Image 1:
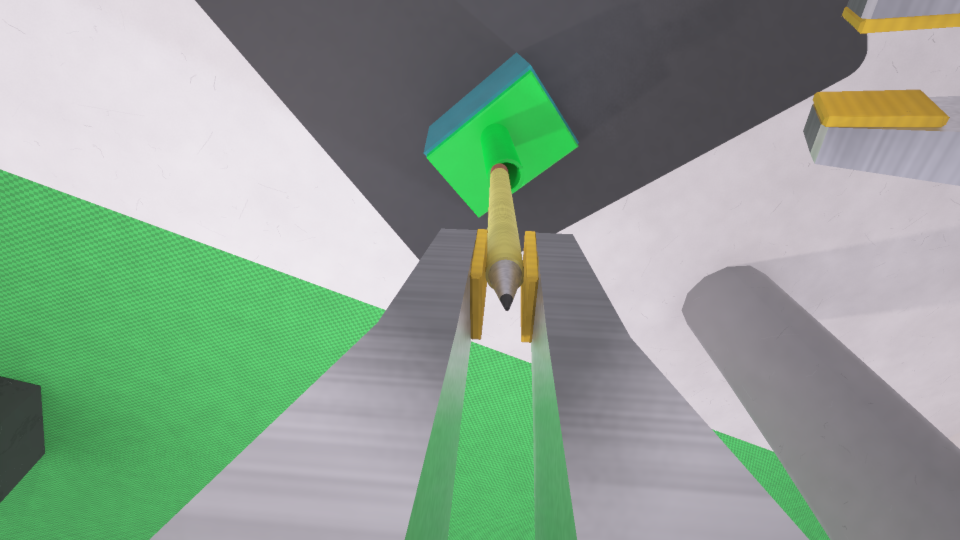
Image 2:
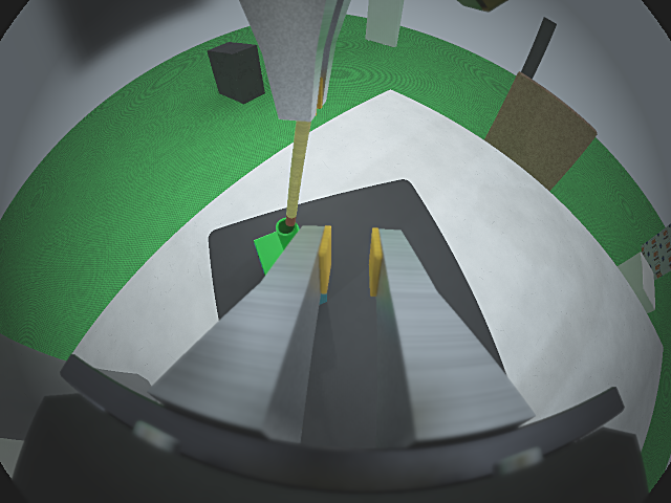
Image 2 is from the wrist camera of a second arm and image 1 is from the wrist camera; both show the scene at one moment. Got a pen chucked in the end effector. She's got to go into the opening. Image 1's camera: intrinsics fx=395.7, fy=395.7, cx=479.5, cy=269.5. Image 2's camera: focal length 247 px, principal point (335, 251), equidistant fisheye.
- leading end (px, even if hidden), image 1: (499, 171)
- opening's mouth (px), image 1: (506, 177)
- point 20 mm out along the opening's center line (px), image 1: (511, 197)
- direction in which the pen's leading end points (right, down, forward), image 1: [0.03, -0.41, 0.91]
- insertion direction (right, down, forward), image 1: [-0.05, -0.56, 0.82]
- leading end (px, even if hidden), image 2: (290, 223)
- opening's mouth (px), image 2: (286, 226)
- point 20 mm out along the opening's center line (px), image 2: (281, 210)
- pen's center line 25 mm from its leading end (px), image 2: (292, 201)
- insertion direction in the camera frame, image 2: [-0.02, 0.44, 0.90]
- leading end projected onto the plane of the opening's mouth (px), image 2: (290, 223)
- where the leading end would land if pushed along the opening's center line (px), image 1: (499, 171)

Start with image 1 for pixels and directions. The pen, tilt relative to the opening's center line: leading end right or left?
right

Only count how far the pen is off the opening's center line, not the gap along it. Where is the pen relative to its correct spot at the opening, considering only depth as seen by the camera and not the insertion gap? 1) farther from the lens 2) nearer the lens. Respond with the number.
2

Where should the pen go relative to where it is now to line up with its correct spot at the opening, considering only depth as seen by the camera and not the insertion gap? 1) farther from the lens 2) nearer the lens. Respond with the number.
1

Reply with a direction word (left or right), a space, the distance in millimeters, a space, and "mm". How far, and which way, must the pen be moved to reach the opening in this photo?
right 2.1 mm

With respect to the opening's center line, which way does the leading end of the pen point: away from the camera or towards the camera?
away

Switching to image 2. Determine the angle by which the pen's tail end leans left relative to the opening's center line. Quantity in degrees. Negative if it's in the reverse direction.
-11.1

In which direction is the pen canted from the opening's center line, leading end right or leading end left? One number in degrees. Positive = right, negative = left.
-11.1
